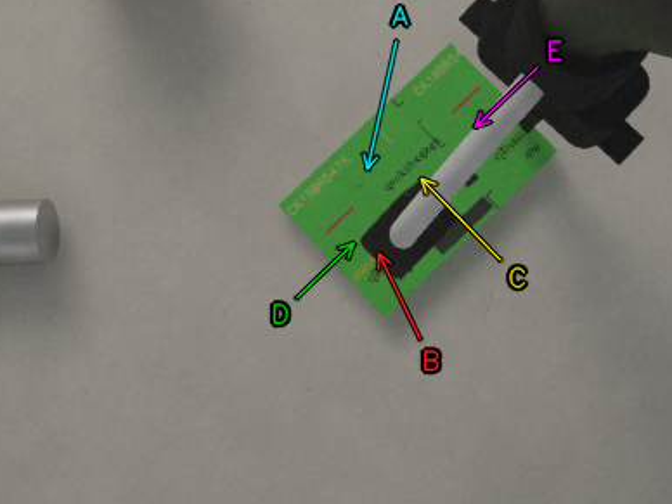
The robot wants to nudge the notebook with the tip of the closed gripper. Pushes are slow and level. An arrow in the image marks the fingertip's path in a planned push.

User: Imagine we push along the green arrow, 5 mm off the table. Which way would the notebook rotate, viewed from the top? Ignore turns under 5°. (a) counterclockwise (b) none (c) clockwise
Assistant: b
